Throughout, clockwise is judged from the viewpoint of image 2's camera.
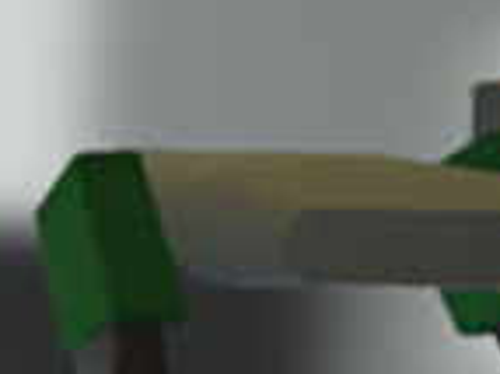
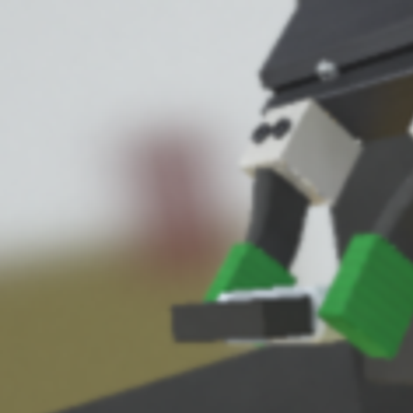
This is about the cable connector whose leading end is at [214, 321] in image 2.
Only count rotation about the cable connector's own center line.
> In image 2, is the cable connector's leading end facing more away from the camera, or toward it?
toward

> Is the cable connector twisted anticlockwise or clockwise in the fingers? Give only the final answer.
anticlockwise

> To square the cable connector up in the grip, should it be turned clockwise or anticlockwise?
clockwise
